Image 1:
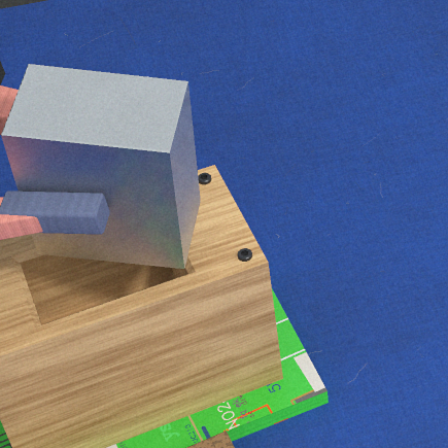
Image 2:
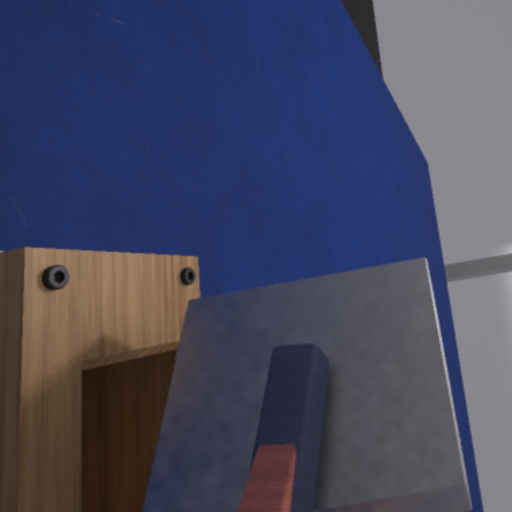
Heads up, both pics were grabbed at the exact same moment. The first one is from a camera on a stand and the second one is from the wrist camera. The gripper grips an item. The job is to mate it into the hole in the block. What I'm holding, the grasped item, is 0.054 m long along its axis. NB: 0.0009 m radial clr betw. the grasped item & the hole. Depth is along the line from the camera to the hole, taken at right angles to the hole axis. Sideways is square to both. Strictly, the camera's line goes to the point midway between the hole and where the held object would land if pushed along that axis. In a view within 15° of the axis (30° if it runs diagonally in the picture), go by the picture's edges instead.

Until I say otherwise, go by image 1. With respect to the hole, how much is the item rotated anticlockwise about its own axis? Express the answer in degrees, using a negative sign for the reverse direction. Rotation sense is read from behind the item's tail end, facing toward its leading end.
-30
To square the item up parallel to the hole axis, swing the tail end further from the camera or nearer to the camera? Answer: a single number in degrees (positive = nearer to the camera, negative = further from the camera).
-9
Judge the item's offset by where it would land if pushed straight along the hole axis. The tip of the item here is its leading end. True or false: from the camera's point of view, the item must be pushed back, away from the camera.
False
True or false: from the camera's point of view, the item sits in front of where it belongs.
False
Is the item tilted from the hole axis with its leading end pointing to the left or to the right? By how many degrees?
2 degrees left
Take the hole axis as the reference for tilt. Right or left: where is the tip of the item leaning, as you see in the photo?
left
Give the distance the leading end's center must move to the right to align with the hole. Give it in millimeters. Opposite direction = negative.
-8.0
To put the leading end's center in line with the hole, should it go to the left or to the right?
Left
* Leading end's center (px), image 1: [121, 227]
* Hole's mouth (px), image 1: [102, 264]
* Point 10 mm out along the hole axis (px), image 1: [96, 241]
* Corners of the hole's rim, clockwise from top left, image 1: [18, 258], [160, 212], [187, 269], [39, 320]
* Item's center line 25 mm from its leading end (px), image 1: [110, 175]
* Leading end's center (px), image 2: [195, 421]
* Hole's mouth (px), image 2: [145, 468]
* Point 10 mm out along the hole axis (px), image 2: [187, 464]
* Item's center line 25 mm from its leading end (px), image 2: [311, 400]
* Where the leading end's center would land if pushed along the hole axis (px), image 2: [144, 427]
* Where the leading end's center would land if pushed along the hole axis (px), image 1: [128, 255]
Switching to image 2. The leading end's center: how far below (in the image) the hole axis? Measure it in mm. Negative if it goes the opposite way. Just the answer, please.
-7.8
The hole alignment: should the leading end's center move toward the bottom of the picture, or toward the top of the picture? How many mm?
7.8 mm down
